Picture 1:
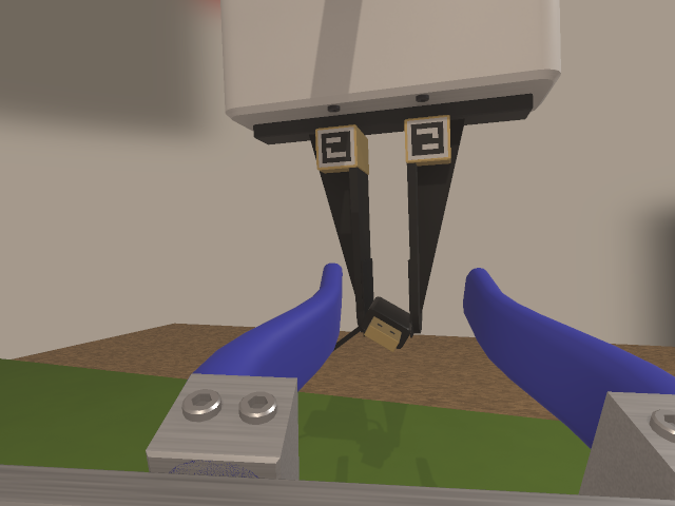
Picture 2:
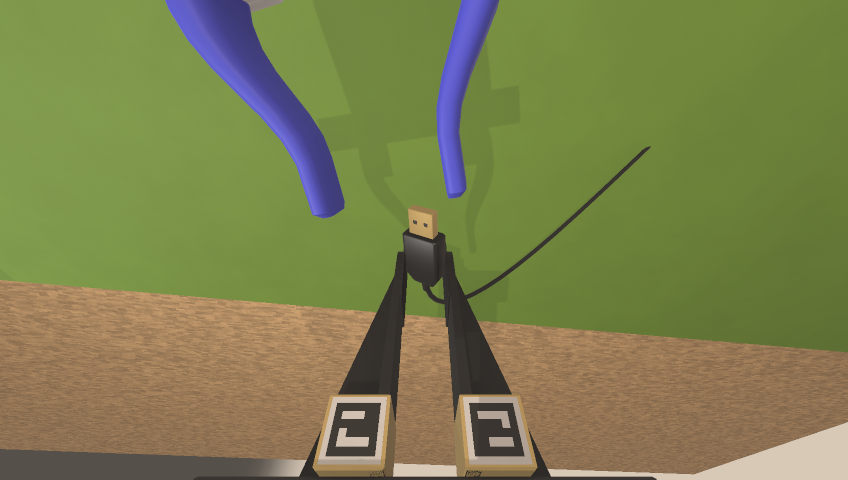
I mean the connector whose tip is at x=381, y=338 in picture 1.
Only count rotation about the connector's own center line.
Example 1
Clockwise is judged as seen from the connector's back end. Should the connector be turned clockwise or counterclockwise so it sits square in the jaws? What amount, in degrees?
Clockwise, 31 degrees
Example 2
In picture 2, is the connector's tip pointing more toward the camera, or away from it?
Toward
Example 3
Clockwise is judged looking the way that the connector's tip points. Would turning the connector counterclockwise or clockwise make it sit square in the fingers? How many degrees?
Clockwise, 31 degrees
